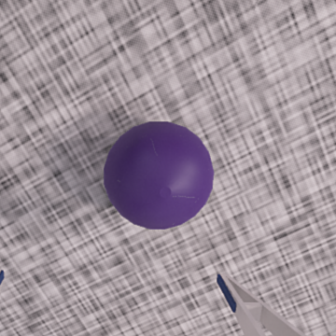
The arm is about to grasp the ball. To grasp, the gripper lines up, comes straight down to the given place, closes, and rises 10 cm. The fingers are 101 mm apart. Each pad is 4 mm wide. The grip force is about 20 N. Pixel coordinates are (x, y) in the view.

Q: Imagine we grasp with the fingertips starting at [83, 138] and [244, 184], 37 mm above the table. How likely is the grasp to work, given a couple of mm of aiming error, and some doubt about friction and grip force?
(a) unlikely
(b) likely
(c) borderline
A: b
